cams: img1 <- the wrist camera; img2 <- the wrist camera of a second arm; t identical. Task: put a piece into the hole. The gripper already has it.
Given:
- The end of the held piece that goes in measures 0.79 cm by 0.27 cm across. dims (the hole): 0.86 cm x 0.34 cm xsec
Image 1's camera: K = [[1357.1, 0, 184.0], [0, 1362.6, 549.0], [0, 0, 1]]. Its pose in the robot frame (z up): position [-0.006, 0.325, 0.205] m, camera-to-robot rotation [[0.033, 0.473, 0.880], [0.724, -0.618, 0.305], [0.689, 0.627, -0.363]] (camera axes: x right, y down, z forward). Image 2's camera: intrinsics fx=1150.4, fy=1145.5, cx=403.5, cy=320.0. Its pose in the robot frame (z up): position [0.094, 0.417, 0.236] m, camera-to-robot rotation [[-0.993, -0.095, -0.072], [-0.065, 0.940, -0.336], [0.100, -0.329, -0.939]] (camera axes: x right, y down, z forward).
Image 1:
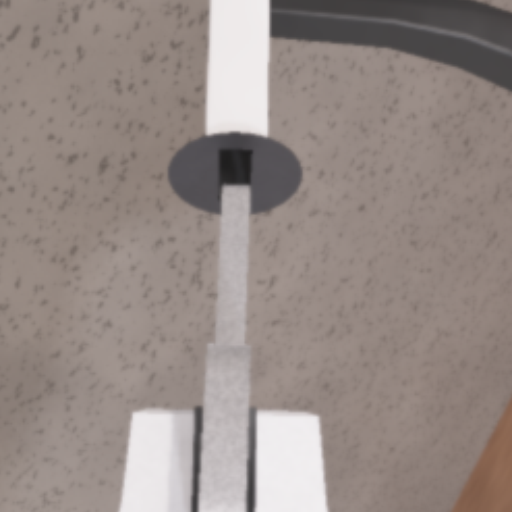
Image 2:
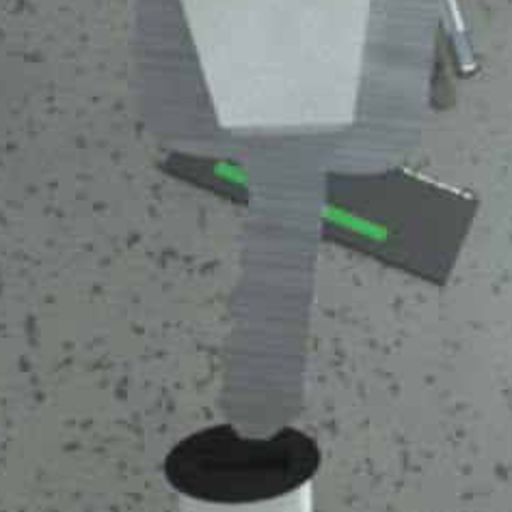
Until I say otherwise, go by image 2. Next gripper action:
Tilt the piece's back end 7° left, pivoting on its tip. Shift the piece 1.2 mm left. Then guide it straight in.
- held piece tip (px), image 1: (236, 193)
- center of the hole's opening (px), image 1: (234, 175)
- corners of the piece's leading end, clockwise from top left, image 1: (223, 184), (250, 185), (249, 201), (223, 201)
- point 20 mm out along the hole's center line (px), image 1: (231, 345)
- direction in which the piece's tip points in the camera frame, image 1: [0.05, -0.88, 0.48]
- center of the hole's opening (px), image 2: (243, 460)
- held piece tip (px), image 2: (255, 431)
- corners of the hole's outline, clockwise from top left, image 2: (198, 450), (292, 450), (289, 470), (191, 470)
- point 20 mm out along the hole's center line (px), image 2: (228, 252)
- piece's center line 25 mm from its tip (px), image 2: (277, 158)
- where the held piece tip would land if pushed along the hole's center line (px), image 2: (257, 461)
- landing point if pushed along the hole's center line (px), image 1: (237, 167)
